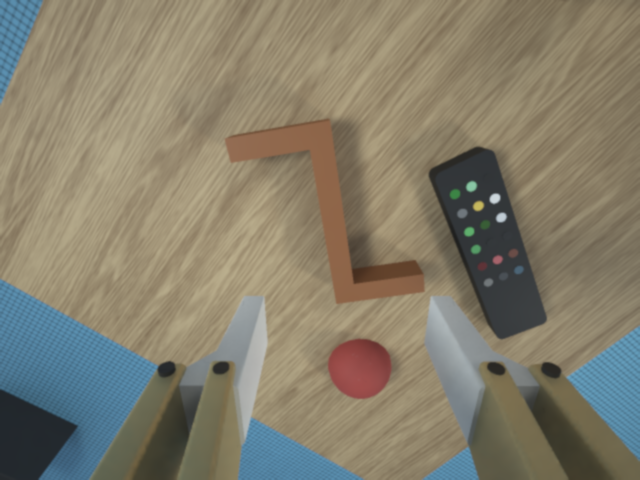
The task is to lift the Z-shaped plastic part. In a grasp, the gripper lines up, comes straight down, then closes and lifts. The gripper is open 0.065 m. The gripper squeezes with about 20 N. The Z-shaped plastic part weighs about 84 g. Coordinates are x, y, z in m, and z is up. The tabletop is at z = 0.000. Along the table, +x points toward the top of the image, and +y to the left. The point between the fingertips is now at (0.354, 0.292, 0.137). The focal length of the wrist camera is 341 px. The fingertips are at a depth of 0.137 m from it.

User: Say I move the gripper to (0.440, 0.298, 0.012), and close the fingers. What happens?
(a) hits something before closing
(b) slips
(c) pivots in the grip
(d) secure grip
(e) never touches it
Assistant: e
